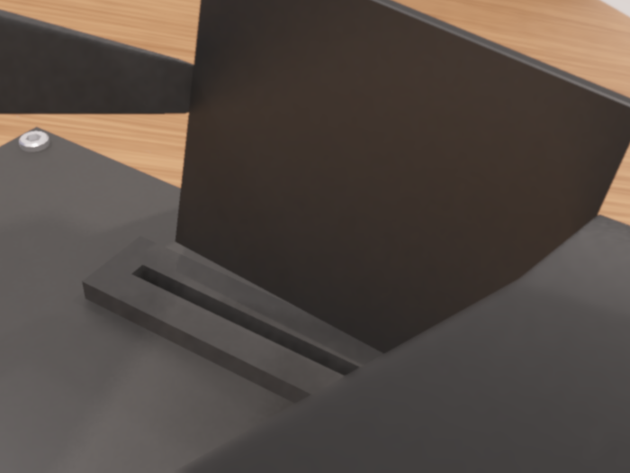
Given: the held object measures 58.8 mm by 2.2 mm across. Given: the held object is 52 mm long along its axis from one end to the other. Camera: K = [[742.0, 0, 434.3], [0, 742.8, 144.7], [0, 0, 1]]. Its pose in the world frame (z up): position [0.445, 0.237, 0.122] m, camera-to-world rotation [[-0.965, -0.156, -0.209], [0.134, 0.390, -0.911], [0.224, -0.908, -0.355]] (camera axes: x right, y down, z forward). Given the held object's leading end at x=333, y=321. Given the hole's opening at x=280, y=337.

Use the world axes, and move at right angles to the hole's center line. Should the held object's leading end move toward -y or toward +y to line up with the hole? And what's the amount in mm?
-y, 4 mm

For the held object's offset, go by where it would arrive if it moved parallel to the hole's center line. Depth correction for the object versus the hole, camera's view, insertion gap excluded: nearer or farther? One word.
farther

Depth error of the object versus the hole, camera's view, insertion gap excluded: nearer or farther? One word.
nearer

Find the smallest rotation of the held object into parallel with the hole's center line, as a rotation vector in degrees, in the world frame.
[-3, 7, -1]

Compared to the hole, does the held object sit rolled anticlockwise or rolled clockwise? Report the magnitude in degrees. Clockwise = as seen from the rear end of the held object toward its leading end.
0 degrees

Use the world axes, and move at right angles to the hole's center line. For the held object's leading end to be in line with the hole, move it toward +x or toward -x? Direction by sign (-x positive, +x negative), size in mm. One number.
-8

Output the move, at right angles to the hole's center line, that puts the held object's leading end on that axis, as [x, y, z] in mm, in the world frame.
[8.1, -4.1, -0.1]

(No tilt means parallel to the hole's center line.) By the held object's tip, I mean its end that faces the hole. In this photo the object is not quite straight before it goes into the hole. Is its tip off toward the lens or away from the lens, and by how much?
Toward the lens, 3°

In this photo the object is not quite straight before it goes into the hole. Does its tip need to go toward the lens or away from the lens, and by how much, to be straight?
Away from the lens, 3°

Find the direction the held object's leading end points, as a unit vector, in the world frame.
[0.01, -0.15, -0.99]

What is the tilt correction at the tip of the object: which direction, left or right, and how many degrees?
Right, 7°

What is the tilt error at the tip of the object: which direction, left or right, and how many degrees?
Left, 7°
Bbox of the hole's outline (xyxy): [131, 264, 449, 422]
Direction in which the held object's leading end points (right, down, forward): [-0.25, 0.83, 0.49]

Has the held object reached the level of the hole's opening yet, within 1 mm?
No
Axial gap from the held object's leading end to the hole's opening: 8 mm
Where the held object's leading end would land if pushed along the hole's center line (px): x=330, y=358
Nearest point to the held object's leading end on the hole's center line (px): x=281, y=301
